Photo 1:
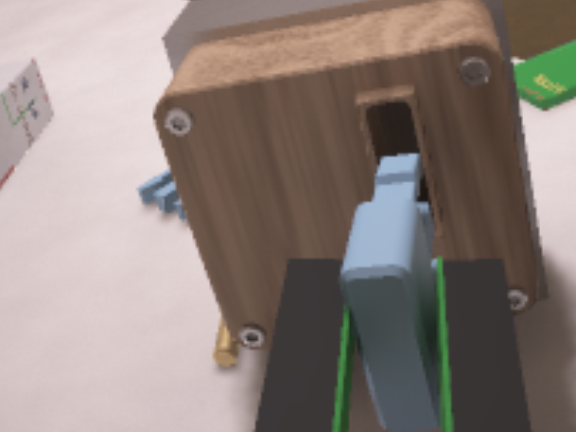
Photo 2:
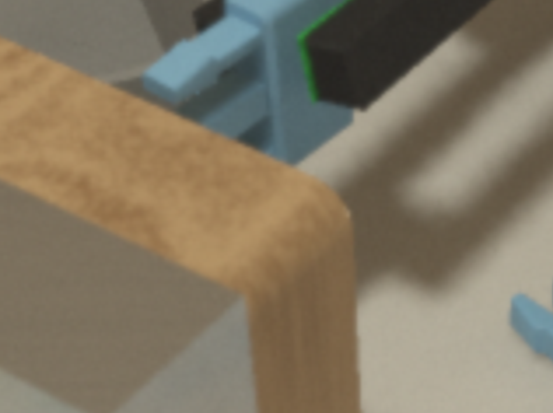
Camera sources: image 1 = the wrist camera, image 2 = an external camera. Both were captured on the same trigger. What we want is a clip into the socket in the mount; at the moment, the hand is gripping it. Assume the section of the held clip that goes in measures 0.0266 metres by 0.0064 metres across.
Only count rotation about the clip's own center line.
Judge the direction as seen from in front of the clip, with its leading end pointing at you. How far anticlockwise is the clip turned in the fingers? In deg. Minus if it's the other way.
-10
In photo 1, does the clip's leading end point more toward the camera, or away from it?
Away
